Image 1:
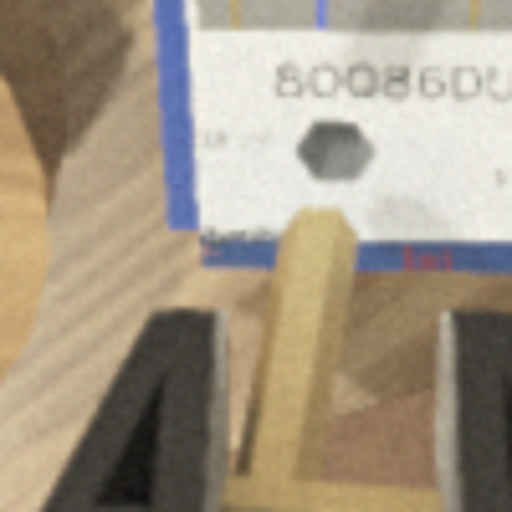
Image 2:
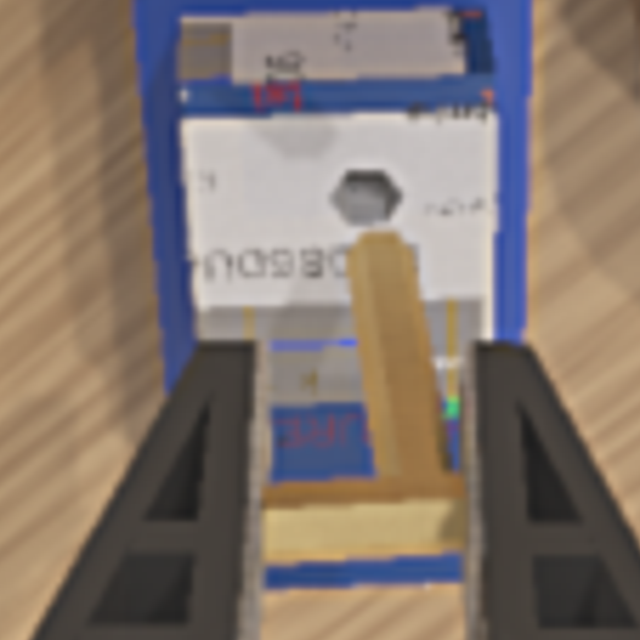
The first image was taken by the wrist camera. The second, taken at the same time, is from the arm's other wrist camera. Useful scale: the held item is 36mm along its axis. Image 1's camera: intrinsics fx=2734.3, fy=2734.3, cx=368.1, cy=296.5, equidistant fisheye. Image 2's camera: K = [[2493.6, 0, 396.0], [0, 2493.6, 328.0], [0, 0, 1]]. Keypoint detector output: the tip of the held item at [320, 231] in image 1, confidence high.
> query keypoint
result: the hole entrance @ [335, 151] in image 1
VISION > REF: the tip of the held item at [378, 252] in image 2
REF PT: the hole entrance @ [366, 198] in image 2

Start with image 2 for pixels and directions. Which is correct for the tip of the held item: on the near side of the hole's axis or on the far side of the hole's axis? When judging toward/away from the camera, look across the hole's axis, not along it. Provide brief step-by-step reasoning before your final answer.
Image 2: leading end at [378, 252], hole at [366, 198]
Image 1: leading end at [320, 231], hole at [335, 151]
Let g be the gap along the axis, d the offset away from image 2's camera, and s the offset to the right in image 2
s ≈ 0.7 mm
In image 2 it looks 4.6 mm out along the axis: 0.56 g + 0.83 d = 4.6
In image 1 it looks 6.1 mm out along the axis: 0.56 g - 0.82 d + 0.11 s = 6.1
Solving: g = 9.5 mm, d = -0.9 mm
Answer: near side
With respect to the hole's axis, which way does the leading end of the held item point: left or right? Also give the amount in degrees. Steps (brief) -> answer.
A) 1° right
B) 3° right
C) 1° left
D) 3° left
Leading end at [378, 252]
30 mm back along its center line: [417, 485]
If it were straight, that would be at [395, 486]
The difference has a component of 22.2 px right
At about 13.59 px/mm, that's 22.2 / 13.59 = 1.6 mm
Its back end leans asin(1.6 / 30) = 3° that way, so its leading end points left
Answer: D
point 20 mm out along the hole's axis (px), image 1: [322, 304]
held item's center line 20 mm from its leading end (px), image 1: [291, 396]
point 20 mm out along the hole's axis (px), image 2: [375, 336]
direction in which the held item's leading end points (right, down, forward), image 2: [-0.10, -0.59, 0.80]
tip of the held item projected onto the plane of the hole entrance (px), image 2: [374, 189]
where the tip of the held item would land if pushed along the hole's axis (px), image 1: [327, 161]
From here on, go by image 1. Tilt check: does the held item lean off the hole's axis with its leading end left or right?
right
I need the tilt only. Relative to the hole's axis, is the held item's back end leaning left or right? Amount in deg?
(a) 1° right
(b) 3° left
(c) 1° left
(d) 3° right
b
